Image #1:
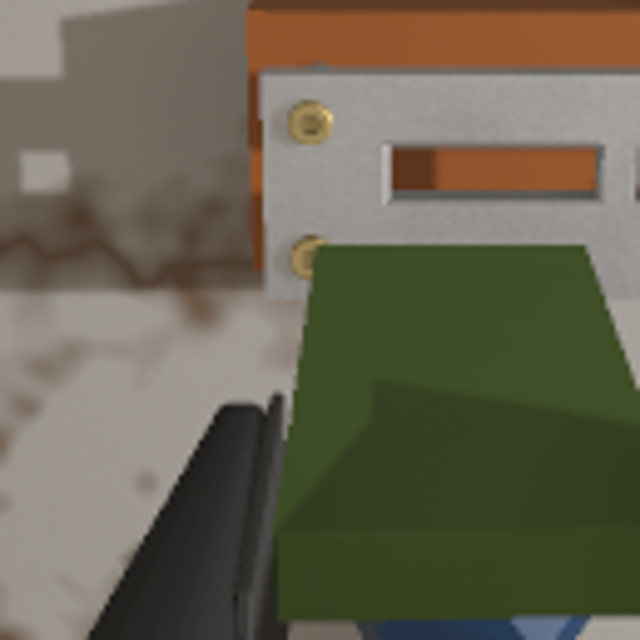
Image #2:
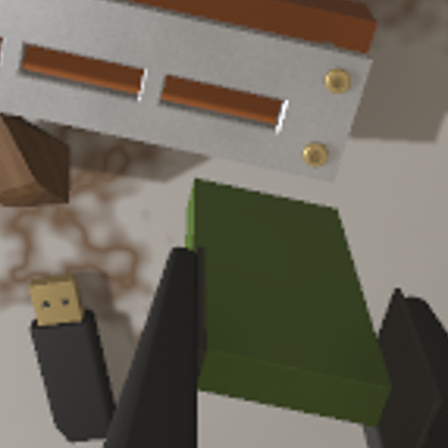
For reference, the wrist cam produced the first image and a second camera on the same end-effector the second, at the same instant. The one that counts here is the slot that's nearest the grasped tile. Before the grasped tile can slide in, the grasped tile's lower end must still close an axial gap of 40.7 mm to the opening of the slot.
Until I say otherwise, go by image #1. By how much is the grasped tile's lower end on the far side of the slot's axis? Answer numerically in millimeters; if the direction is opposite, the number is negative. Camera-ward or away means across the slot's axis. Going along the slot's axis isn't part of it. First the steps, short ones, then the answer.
Image #1: tip at [450, 276], slot at [494, 174]
Image #2: tip at [261, 208], slot at [222, 103]
Let g be the gap along the axis, d the offset away from image #1's camera, and s the offset to the right in image #1
s ≈ -6.0 mm
In image #1 it looks 7.9 mm out along the axis: 0.29 g + 0.95 d + 0.06 s = 7.9
In image #2 it looks 17.5 mm out along the axis: 0.32 g - 0.94 d - 0.12 s = 17.5
Solving: g = 41.1 mm, d = -3.9 mm
Final answer: -3.9
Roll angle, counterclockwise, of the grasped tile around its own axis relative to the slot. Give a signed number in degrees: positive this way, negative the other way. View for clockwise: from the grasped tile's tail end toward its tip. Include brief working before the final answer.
Across its tip, its midline runs from [316, 276] to [584, 275]
Matched to the slot, that would run from [316, 276] to [584, 275]
So it's rolled about 0°
Final answer: 0
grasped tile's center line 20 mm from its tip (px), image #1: [460, 368]
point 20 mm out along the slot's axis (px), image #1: [507, 230]
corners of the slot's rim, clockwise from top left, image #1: [388, 147], [600, 147], [598, 200], [388, 201]
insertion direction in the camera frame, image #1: [-0.06, -0.27, 0.96]
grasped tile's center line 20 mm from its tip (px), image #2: [269, 267]
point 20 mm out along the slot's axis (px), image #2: [224, 138]
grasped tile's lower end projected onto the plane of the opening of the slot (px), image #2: [250, 123]
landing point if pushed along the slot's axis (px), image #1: [438, 150]
